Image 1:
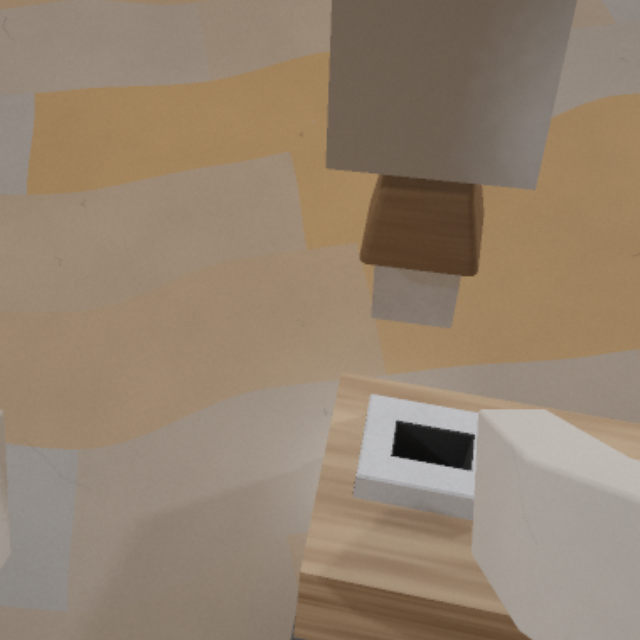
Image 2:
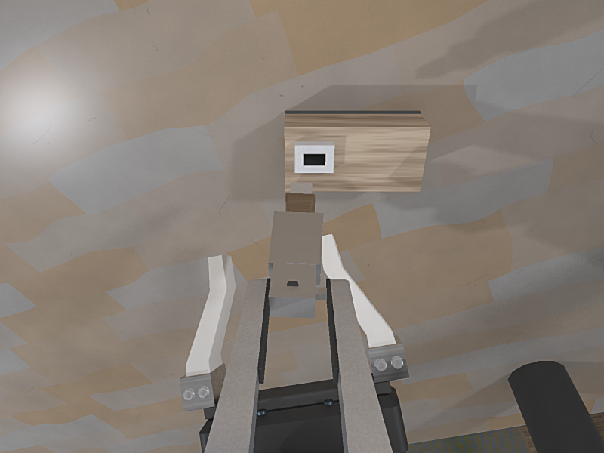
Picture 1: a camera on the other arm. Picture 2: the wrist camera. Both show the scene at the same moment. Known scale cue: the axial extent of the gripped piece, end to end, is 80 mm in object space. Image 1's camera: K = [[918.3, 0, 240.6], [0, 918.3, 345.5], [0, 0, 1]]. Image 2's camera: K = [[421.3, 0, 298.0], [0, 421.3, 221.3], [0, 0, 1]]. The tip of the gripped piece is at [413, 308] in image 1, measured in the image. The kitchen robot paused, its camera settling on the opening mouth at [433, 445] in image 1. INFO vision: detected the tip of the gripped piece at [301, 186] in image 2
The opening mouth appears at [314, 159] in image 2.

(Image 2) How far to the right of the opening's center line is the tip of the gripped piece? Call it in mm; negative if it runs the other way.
-8

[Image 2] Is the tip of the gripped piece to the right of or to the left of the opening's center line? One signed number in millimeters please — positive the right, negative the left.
-8

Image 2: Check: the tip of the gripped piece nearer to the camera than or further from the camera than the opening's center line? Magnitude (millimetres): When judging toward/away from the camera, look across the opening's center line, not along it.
1 mm further

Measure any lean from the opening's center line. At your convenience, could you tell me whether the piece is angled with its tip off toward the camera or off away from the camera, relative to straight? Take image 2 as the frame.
Toward

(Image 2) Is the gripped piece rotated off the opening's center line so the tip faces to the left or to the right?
Right

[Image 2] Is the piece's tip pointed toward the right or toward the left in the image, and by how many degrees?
Toward the right, 3°
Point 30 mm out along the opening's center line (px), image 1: [467, 319]
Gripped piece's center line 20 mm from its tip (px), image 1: [426, 206]
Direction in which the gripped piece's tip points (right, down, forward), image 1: [0.07, 0.58, 0.81]
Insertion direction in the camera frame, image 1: [0.00, 0.66, 0.75]
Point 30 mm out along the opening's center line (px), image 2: [316, 182]
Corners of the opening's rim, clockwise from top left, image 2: [303, 154], [325, 154], [324, 165], [303, 165]
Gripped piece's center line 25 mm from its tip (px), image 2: [299, 215]
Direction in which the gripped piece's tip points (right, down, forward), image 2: [0.05, -0.61, 0.79]
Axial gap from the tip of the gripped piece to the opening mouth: 32 mm
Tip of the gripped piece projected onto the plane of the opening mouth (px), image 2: [301, 161]
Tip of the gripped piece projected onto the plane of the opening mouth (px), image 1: [385, 442]
